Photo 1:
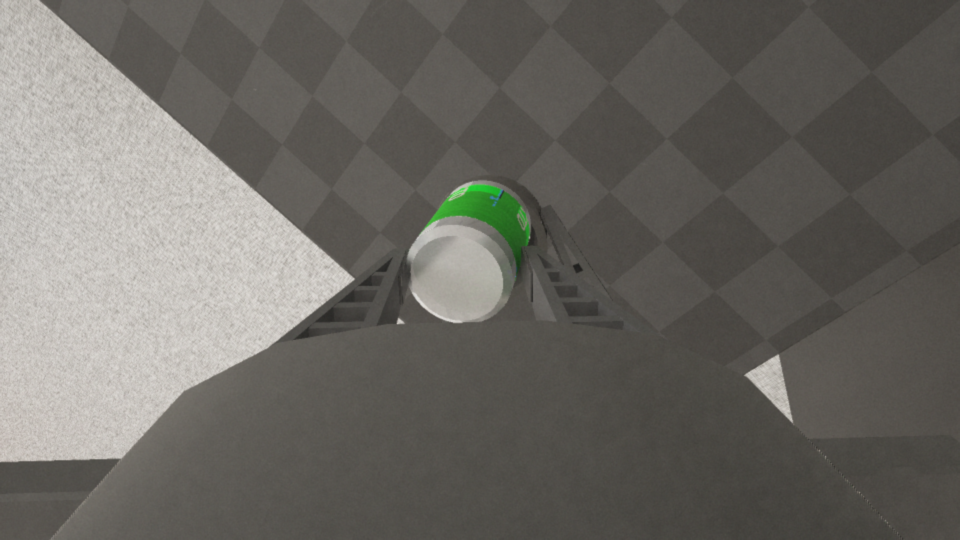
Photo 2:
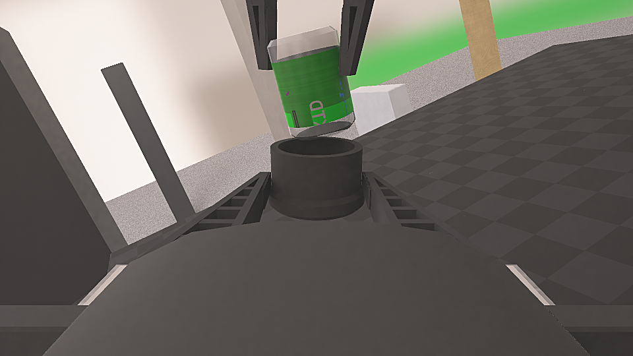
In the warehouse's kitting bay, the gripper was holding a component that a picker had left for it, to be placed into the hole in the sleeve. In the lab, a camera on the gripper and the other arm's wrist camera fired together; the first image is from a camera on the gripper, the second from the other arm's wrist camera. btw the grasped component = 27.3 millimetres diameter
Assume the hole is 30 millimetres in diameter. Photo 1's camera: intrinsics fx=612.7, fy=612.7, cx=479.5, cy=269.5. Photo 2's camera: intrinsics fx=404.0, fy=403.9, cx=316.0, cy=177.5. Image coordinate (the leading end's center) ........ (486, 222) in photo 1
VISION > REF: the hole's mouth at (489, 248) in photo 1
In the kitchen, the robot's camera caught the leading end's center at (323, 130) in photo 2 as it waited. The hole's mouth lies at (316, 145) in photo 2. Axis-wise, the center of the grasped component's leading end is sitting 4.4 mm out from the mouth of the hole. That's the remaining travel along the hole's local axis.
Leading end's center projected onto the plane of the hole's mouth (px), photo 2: (323, 140)
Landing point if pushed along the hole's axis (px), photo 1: (486, 218)
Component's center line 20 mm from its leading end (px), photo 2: (312, 81)
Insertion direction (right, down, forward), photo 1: [0.01, -0.31, 0.95]

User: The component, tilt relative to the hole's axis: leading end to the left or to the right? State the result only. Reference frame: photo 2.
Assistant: Right

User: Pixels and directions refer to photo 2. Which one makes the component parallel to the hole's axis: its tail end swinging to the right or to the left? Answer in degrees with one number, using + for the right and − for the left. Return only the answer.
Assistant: +13
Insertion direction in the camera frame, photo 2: [0.00, 0.95, 0.30]

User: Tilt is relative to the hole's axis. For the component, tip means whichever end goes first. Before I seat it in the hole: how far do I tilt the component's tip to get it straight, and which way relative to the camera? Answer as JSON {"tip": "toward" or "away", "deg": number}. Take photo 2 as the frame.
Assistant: {"tip": "toward", "deg": 3}

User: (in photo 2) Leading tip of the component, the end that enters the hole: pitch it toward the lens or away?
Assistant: Toward the lens
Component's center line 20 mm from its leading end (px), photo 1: (472, 249)
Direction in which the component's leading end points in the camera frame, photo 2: [0.23, 0.91, 0.35]

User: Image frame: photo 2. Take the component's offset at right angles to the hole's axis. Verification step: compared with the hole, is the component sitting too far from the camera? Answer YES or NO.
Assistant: YES
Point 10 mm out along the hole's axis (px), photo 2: (316, 120)
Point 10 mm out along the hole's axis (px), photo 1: (489, 258)
